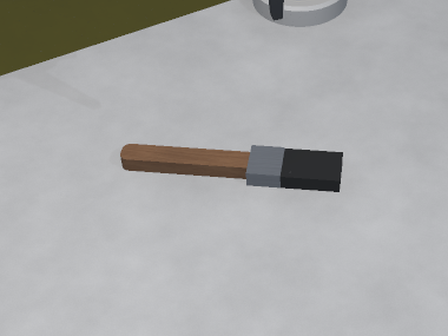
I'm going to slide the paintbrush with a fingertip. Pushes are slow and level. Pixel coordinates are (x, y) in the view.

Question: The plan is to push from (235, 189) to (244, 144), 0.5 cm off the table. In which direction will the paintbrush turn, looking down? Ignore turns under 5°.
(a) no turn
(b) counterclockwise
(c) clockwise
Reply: c
